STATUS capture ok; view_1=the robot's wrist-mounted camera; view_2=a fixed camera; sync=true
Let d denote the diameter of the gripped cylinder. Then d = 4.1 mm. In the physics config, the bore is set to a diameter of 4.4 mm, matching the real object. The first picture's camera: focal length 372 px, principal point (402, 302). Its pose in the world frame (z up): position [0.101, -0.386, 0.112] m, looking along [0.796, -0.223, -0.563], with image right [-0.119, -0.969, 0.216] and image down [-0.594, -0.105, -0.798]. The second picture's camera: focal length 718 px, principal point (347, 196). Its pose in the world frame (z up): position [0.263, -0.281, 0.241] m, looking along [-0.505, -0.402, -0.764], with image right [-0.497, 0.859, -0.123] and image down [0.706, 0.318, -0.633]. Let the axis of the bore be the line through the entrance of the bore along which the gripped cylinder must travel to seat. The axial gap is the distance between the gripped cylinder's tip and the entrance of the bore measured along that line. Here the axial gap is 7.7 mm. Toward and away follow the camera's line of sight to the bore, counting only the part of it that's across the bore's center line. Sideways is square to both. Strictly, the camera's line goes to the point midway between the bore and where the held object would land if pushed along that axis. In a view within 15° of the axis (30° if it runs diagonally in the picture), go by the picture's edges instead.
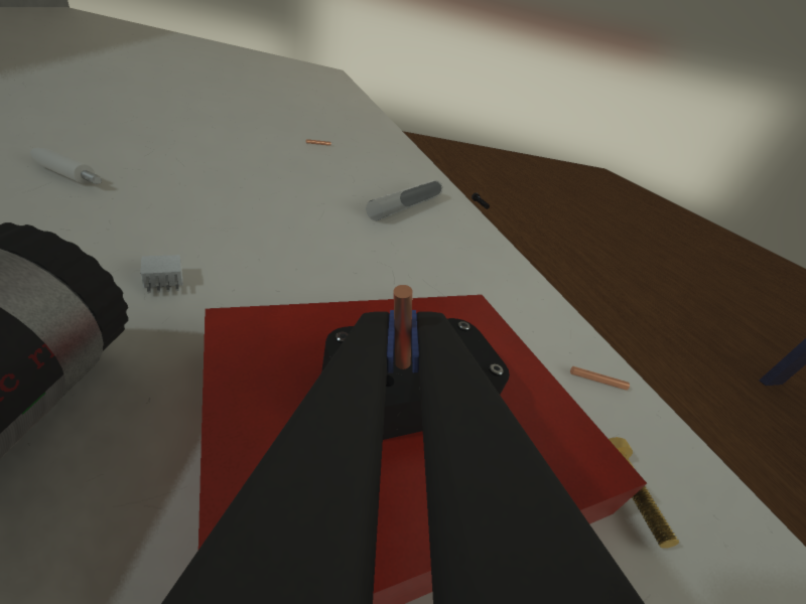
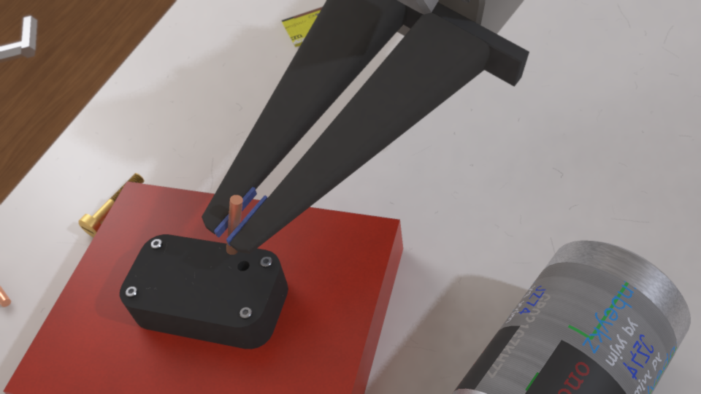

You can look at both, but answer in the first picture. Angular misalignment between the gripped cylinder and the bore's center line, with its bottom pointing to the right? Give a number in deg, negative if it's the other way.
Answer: +10

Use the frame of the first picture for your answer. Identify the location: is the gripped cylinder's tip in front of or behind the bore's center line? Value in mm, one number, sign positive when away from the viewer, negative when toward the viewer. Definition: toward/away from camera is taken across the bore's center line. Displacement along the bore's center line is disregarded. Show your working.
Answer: The first picture: bottom at (402, 362), bore at (386, 380)
The second picture: bottom at (232, 250), bore at (243, 266)
Let g be the gap along the axis, d the offset away from the first picture's camera, and s the offset to the right in the first picture
s ≈ 2.9 mm
In the first picture it looks 5.7 mm out along the axis: 0.69 g + 0.72 d - 0.01 s = 5.7
In the second picture it looks -1.5 mm across the axis (right is positive): -0.95 d - 0.32 s = -1.5
Solving: g = 7.7 mm, d = 0.6 mm
So: +0.6

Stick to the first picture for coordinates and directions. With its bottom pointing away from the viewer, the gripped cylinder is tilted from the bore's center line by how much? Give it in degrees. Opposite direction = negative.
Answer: +14

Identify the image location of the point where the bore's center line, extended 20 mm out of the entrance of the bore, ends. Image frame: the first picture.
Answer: (402, 325)

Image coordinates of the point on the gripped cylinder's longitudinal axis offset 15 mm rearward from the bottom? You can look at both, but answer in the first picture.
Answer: (402, 326)

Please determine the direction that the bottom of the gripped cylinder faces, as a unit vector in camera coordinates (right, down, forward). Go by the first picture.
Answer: [0.00, 0.69, 0.73]

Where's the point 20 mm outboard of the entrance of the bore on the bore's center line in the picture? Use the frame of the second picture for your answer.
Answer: (229, 232)

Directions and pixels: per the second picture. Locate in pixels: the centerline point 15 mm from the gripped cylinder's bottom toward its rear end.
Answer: (234, 223)

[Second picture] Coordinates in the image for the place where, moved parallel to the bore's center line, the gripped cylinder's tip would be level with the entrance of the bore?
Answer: (237, 262)

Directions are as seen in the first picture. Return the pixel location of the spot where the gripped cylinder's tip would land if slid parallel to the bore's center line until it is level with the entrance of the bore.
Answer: (397, 382)

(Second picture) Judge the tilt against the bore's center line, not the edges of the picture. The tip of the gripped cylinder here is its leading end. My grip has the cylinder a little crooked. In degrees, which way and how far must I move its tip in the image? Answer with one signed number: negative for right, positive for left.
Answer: -16°

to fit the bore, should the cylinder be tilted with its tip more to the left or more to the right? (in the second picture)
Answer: right
